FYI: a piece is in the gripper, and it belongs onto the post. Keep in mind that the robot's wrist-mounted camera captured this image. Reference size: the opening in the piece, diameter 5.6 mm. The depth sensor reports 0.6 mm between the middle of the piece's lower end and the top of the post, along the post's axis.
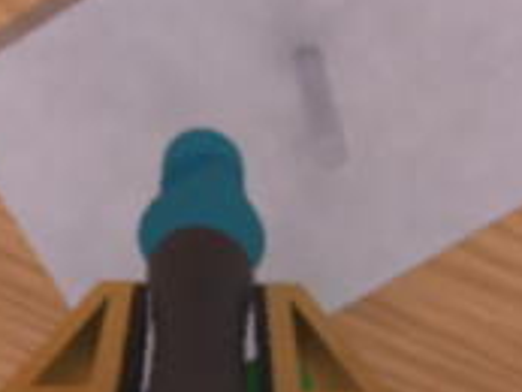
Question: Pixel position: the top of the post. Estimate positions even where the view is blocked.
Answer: [329, 152]
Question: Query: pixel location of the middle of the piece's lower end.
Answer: [202, 167]
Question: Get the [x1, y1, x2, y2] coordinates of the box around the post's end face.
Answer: [310, 133, 348, 171]
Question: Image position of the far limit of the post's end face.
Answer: [331, 171]
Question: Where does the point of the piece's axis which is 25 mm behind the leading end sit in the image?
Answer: [200, 253]
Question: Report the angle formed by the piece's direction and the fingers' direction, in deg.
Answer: 0
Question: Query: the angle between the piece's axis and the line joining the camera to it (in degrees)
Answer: 22
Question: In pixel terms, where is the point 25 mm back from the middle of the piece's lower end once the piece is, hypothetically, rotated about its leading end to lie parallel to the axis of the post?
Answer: [200, 253]
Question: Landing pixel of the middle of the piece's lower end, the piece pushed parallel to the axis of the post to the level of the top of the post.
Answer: [202, 165]
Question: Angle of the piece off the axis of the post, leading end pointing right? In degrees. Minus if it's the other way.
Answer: 0
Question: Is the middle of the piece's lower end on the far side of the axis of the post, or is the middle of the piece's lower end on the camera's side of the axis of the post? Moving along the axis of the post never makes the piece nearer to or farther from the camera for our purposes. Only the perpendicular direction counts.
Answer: Far side
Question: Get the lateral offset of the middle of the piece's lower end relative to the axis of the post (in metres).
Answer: 0.017
